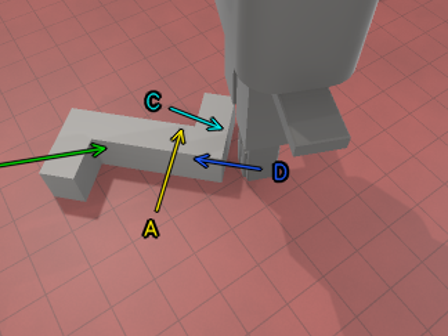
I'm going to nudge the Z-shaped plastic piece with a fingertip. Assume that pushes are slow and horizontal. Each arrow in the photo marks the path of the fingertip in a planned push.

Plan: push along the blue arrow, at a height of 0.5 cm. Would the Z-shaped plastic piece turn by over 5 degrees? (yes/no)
no

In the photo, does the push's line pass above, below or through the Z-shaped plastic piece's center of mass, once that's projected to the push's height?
Through it

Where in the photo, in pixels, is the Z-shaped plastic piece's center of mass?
(147, 145)

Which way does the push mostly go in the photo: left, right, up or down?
left
